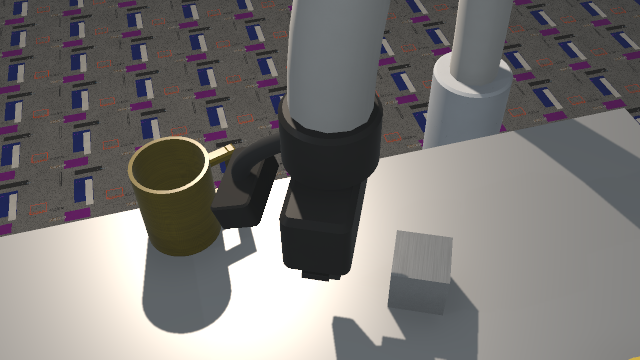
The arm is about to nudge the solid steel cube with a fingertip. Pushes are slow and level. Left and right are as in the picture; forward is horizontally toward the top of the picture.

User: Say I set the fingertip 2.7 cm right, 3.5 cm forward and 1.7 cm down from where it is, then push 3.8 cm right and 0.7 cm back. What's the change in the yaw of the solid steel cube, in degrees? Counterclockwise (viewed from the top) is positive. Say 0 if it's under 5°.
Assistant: -20
